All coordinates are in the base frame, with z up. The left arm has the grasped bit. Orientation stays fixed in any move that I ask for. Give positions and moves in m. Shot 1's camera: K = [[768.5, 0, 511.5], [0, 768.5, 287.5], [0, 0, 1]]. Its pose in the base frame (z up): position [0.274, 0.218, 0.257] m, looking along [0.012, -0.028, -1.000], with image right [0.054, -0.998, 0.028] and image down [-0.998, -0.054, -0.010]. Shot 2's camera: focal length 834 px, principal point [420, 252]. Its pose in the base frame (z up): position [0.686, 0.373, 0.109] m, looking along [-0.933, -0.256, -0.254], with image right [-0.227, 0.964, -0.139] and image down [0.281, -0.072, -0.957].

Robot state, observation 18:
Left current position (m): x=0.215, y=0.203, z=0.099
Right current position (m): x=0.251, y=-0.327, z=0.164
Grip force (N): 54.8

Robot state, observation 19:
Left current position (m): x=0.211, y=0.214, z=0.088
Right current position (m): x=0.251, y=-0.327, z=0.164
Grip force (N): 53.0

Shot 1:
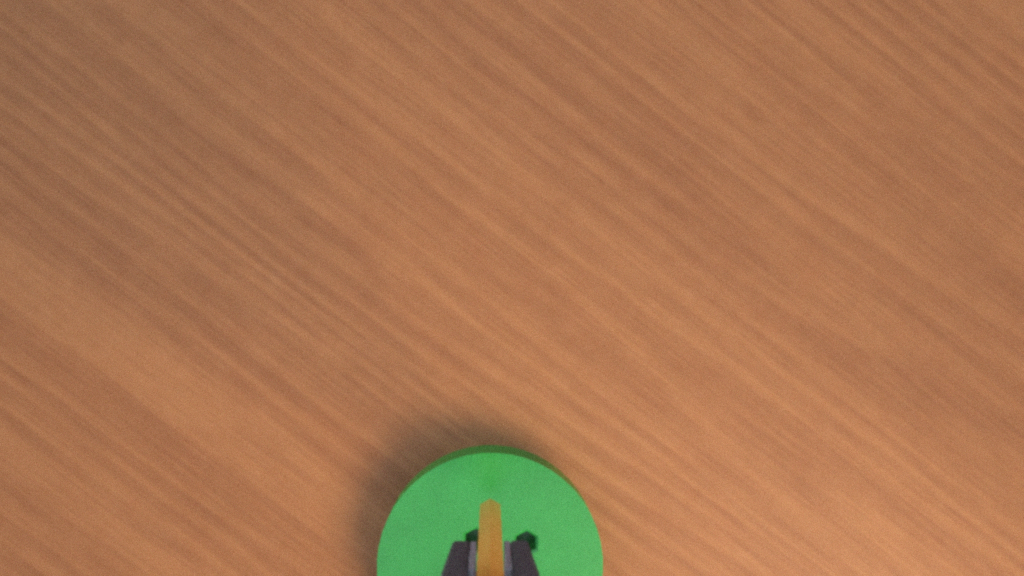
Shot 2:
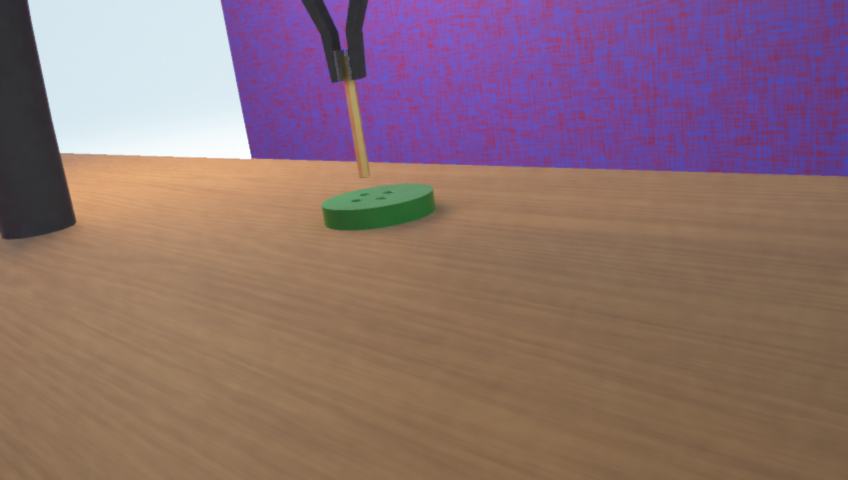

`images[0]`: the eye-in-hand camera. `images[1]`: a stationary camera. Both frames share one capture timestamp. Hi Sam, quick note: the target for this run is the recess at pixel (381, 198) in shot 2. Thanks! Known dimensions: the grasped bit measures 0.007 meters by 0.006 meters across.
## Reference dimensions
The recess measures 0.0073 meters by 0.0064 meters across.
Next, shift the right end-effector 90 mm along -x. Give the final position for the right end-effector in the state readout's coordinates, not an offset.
x=0.161, y=-0.327, z=0.164
